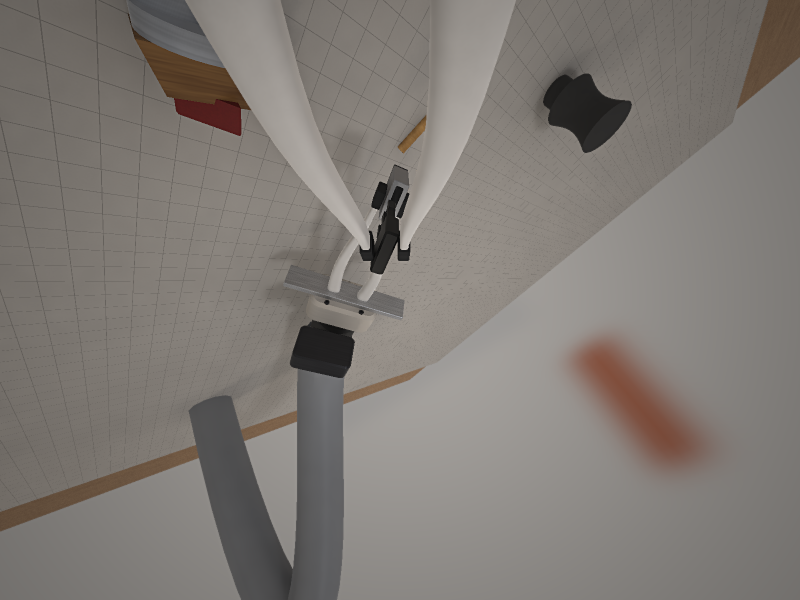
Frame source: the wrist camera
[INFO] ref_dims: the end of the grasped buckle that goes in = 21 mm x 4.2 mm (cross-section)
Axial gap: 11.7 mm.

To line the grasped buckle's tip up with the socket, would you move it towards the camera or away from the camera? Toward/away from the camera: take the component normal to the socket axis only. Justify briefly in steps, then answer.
Leading end at (386, 215), socket at (393, 203)
Gap along the axis ≈ 11.7 mm
Pushed straight in, it lands at (386, 206)
Its miss has a component of 4.1 px away from the camera
Scale that way ≈ 1.55 px/mm
Offset = 4.1 / 1.55 = 2.6 mm
So: towards
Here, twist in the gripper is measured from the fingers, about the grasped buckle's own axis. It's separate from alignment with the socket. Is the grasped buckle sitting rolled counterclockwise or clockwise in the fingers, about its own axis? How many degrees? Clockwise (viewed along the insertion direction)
clockwise, 22°
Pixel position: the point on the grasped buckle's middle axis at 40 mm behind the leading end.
(384, 250)
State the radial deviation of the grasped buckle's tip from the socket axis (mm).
4.8 mm
